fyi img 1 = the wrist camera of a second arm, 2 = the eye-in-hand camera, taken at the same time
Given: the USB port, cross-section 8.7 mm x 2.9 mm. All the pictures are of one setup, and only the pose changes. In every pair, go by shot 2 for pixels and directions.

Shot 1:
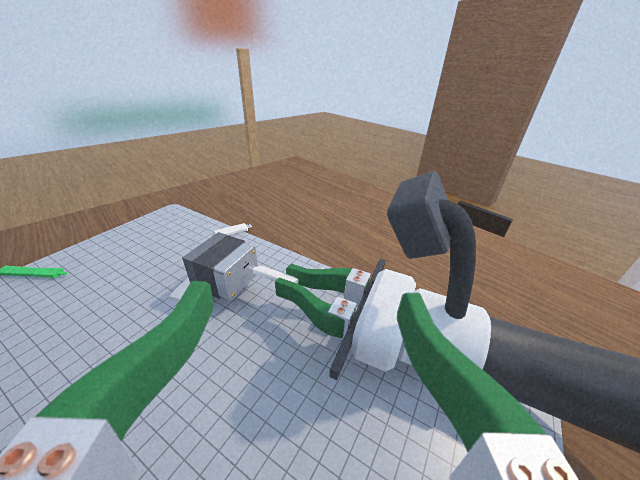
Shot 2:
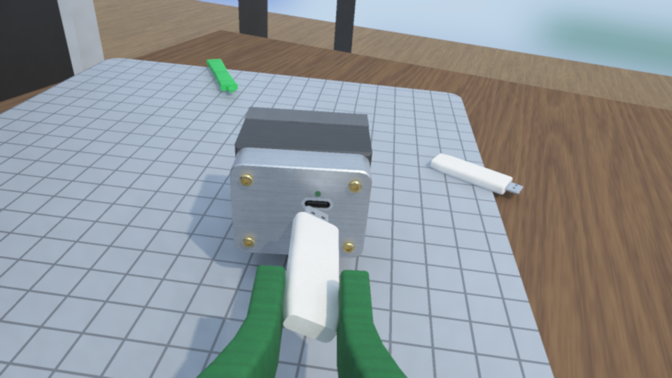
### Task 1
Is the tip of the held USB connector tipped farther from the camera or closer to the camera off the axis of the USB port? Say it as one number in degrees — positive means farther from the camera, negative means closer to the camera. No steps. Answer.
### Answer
0

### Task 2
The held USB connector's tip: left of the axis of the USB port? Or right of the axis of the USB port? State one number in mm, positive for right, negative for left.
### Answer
0

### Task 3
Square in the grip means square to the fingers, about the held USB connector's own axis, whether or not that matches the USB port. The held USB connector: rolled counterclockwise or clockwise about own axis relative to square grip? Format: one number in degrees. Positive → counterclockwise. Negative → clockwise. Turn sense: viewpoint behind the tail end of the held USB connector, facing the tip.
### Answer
-25

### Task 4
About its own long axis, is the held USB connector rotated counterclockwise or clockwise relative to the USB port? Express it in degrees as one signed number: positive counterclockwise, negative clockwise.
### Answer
-25

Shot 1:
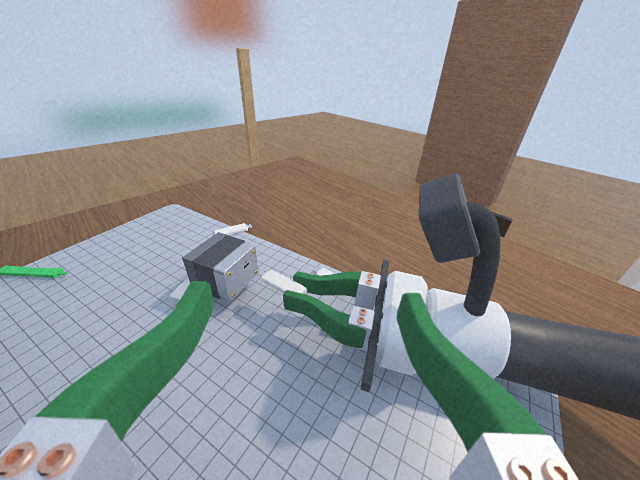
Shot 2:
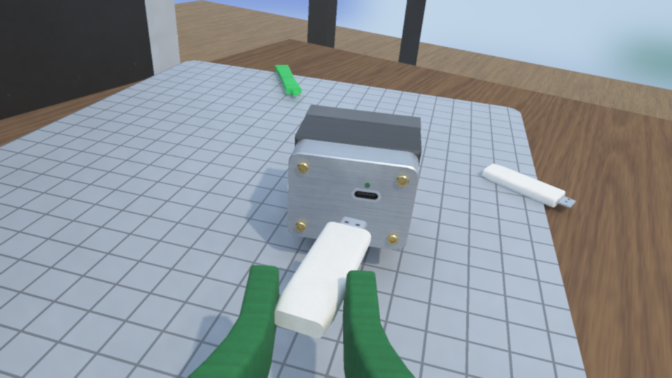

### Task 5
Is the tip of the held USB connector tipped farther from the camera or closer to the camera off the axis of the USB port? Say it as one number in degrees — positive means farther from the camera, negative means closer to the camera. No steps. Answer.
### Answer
1

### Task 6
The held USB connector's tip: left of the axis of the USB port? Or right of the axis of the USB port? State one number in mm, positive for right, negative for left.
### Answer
-2

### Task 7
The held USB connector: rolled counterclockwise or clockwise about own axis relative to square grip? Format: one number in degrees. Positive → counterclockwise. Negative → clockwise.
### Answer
0

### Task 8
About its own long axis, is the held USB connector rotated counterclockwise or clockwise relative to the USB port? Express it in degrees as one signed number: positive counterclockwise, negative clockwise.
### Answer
0

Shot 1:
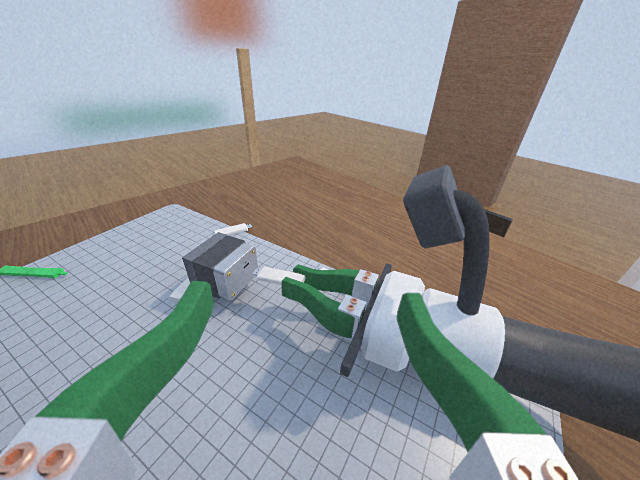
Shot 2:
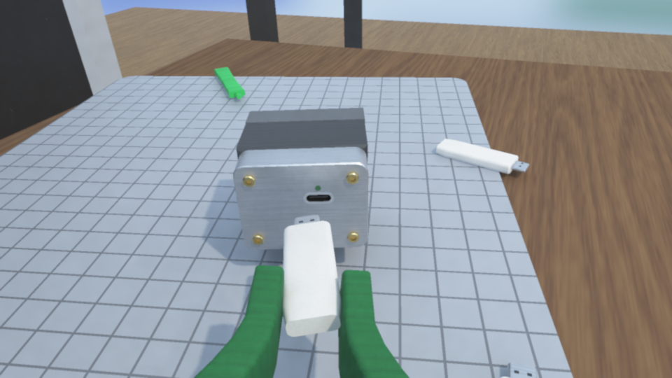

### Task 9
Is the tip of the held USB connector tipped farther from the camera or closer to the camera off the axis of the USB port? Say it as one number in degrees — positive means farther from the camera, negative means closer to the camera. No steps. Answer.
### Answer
5

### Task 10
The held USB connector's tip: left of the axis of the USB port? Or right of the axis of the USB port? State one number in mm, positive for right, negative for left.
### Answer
-3

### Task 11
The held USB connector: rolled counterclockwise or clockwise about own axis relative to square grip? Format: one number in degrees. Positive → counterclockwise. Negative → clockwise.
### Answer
11

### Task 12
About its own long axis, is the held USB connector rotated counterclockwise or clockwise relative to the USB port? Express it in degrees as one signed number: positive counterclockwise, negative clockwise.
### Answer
5

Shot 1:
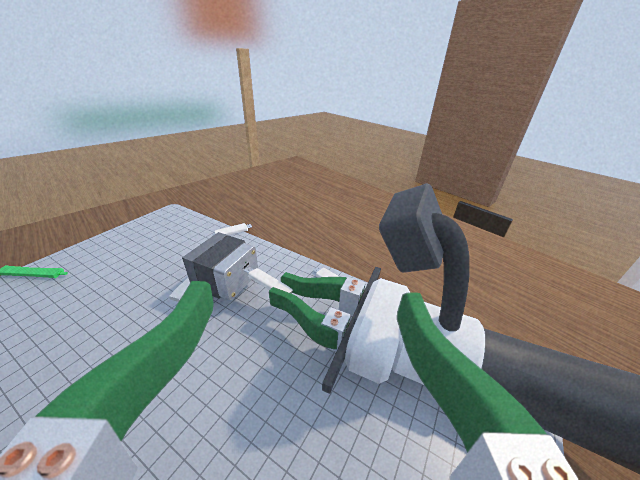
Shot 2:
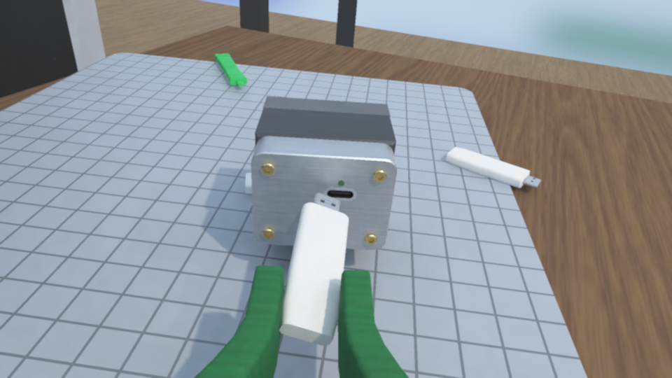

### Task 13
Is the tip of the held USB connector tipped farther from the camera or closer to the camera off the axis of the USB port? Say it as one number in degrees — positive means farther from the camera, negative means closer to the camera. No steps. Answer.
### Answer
-10

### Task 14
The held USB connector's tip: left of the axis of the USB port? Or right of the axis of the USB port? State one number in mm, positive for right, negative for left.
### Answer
-4

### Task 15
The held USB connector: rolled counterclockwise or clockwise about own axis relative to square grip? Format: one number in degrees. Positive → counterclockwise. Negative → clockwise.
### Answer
-17

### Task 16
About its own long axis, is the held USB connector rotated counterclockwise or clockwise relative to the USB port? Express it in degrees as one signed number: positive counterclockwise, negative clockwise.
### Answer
-18

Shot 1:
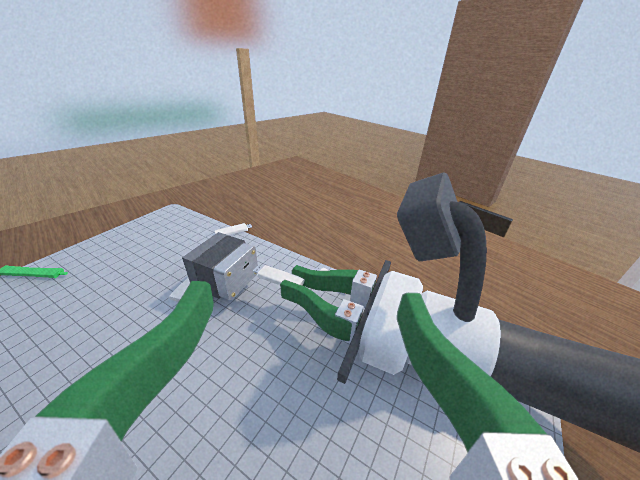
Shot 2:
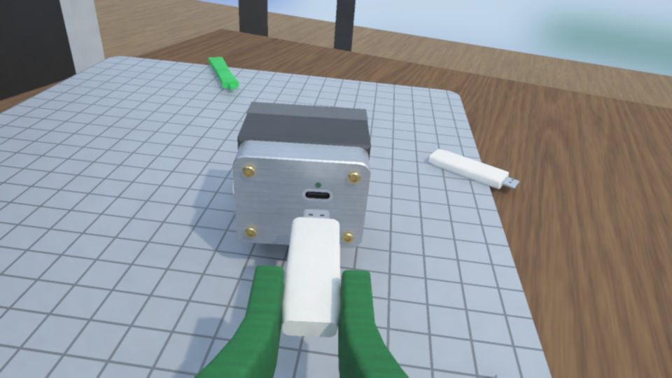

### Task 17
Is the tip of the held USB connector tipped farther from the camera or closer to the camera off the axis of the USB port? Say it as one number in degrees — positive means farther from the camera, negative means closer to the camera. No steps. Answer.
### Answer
0

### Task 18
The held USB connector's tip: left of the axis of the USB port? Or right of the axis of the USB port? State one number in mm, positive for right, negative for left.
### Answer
0

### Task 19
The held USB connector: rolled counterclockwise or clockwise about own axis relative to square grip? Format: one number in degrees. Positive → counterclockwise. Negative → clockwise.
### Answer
0

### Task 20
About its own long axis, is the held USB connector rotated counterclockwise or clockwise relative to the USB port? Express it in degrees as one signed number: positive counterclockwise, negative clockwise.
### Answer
0

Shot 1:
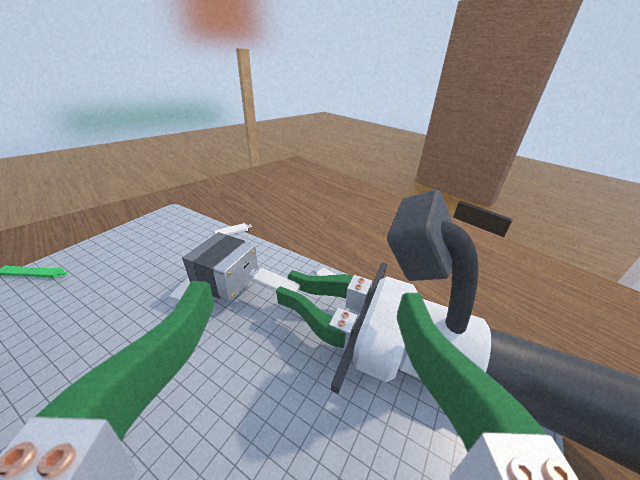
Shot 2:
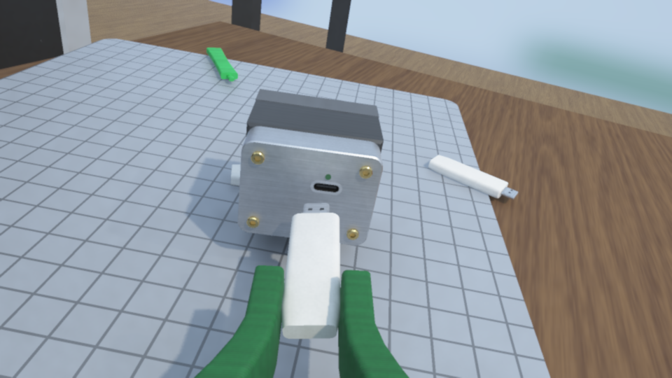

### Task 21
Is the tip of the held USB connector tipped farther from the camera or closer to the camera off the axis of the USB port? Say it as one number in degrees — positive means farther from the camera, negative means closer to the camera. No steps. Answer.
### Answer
-5

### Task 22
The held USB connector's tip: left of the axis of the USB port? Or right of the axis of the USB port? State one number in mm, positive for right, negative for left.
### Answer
-3

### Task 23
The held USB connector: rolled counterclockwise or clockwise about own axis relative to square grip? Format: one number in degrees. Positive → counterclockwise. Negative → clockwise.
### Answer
5

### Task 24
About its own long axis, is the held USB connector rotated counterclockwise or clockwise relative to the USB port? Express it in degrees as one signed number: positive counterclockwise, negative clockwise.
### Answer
10
